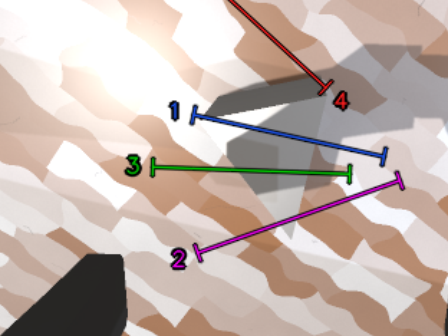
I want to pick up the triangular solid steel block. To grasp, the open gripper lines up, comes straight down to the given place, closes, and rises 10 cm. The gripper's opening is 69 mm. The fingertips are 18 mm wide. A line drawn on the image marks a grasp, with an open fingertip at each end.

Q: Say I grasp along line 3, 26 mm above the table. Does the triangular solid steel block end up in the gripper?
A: Yes
